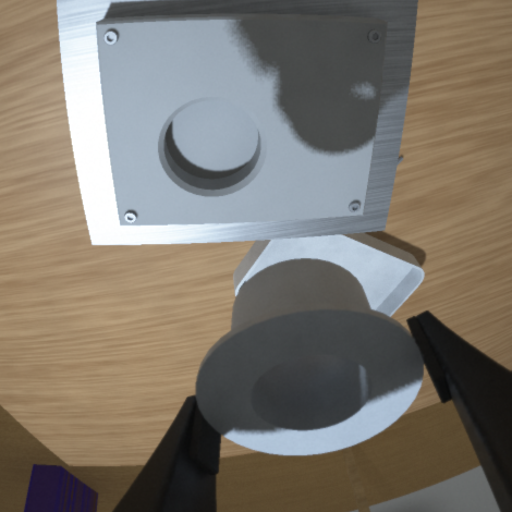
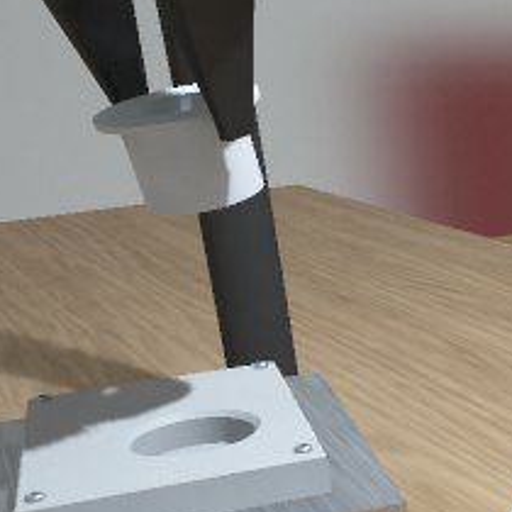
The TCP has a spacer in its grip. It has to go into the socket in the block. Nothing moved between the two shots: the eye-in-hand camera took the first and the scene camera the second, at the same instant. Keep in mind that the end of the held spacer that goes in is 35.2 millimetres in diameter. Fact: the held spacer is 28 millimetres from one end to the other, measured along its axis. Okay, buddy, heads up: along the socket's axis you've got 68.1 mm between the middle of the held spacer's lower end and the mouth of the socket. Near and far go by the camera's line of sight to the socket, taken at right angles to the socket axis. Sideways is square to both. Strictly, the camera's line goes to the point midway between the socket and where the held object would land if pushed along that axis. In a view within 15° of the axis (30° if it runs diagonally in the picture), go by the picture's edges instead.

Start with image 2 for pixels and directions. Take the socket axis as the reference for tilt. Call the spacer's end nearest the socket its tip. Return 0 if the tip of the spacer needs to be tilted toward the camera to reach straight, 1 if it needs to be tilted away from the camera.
0
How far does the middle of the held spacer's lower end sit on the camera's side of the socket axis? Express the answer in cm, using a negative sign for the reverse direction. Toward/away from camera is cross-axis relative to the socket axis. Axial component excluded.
-2.1
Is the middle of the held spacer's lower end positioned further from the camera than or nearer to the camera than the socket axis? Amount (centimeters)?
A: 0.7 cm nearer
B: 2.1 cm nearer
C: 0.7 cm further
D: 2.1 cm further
D
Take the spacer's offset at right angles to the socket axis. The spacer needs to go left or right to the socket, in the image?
Left
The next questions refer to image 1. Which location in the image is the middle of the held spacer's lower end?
[300, 315]
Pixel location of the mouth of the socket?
[212, 149]
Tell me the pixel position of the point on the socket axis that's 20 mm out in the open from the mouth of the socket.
[213, 174]
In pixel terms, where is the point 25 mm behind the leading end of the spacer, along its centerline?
[310, 386]
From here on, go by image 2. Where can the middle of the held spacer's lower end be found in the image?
[206, 194]
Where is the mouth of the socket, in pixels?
[192, 431]
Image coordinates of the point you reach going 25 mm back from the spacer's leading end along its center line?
[180, 113]
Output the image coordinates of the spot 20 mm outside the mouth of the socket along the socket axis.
[180, 369]
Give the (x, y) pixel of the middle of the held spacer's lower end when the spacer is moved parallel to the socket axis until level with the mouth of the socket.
[242, 403]
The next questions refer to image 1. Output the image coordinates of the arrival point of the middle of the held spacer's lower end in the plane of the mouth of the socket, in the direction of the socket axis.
[265, 187]
